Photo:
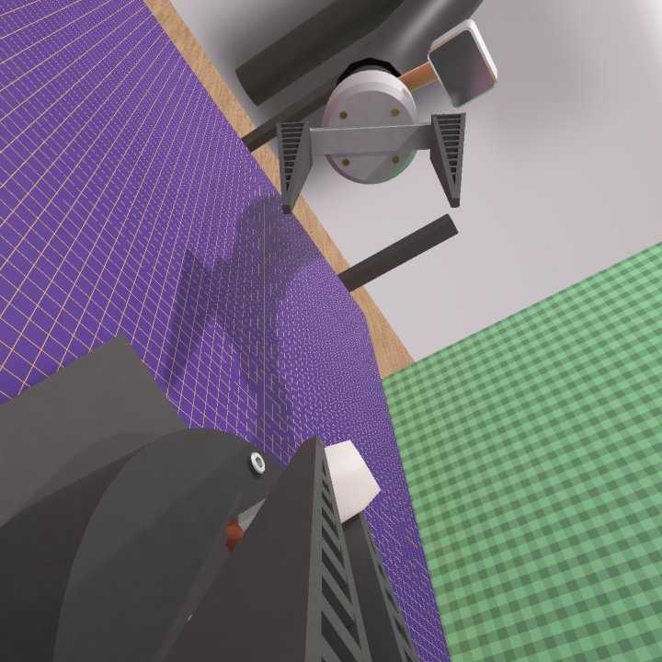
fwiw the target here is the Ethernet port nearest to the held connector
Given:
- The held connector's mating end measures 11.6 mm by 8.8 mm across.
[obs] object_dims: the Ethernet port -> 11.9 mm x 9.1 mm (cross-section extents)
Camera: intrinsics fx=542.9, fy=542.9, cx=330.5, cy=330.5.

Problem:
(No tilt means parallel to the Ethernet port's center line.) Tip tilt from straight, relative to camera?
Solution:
18° toward the camera.

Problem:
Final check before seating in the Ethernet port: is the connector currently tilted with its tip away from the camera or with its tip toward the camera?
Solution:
It is tilted with its tip 18° toward the camera.

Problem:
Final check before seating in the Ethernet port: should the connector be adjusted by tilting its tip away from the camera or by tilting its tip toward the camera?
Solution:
It should be adjusted by tilting its tip 18° away from the camera.

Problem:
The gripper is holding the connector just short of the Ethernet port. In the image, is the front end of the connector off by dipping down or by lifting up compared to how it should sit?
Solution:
down

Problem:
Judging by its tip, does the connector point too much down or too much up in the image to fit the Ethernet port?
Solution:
down
